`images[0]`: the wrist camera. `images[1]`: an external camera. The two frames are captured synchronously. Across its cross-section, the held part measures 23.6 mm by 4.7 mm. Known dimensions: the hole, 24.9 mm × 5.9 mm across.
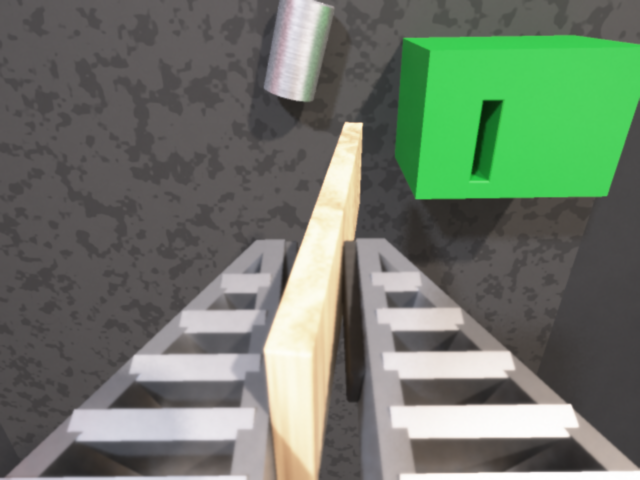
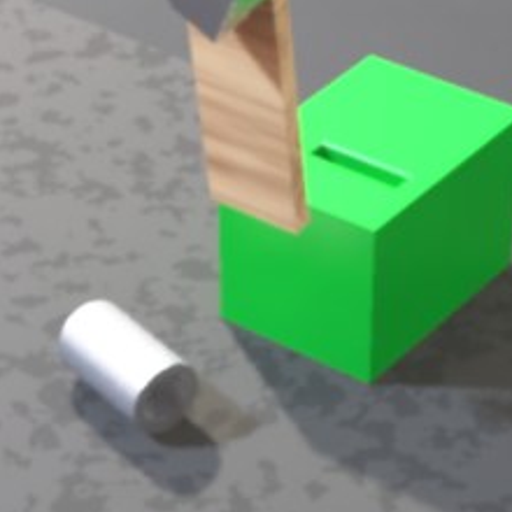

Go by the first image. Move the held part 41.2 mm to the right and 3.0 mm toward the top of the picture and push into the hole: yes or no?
No. Swing the held part's tail end 8° to the right, pivoting on its tip. Then make that move, and slide it straight in.
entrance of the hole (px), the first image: (486, 142)
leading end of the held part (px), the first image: (352, 164)
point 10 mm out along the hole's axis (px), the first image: (498, 153)
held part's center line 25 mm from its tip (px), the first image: (344, 199)
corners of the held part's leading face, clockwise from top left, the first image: (345, 122), (362, 122), (359, 202), (343, 201)
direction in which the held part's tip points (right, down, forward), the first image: [0.14, -0.48, 0.87]
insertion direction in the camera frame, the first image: [0.00, -0.48, 0.88]
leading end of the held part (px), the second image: (259, 210)
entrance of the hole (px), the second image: (359, 165)
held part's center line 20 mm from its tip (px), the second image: (251, 139)
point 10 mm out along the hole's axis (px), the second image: (360, 128)
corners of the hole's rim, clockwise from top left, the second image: (308, 153), (323, 142), (410, 176), (396, 188)
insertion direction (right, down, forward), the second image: [0.05, 0.78, 0.62]
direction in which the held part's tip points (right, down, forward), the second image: [0.14, 0.70, 0.70]
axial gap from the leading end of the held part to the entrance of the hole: 10.7 mm
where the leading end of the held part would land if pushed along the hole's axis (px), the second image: (260, 250)
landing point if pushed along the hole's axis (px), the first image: (350, 152)
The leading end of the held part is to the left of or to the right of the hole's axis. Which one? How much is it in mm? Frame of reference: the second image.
left, 22.1 mm
